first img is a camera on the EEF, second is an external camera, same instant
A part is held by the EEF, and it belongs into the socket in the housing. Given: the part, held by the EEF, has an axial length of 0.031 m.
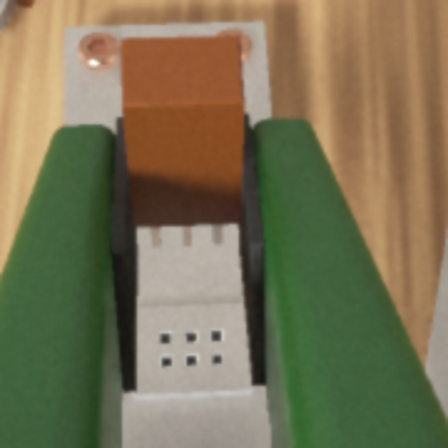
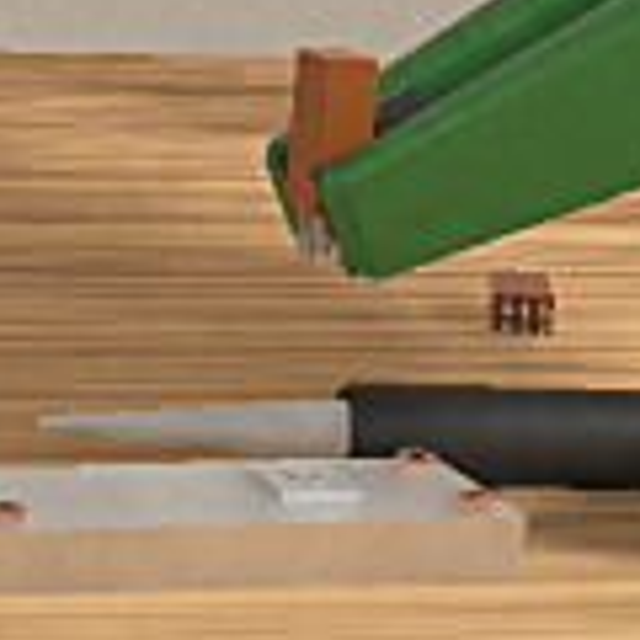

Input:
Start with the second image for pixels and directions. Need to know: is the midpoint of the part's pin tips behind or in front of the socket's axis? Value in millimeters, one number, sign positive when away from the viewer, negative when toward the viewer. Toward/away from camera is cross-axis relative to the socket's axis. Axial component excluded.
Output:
+0.1
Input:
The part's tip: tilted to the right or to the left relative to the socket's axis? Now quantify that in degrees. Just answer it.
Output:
0°
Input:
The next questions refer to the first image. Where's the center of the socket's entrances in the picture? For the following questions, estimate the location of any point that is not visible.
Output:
(191, 348)
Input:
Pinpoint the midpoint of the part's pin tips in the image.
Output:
(186, 228)
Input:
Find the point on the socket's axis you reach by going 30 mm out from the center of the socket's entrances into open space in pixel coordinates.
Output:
(186, 243)
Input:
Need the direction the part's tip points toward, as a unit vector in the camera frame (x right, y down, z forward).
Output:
[-0.06, 0.47, 0.88]
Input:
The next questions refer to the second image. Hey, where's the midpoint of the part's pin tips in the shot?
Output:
(321, 259)
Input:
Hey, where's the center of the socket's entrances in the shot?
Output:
(302, 475)
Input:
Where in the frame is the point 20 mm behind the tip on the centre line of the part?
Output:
(331, 127)
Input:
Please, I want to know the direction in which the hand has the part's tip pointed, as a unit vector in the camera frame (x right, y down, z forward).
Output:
[-0.04, 0.98, 0.21]
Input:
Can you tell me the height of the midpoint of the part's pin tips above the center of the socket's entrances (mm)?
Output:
33.5
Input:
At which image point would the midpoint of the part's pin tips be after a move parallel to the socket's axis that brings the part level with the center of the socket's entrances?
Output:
(302, 475)
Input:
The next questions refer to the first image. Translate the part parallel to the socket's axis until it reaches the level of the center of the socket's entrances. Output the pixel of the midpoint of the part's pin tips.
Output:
(192, 348)
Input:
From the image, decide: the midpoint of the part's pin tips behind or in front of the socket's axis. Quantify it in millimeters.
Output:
0.0 mm
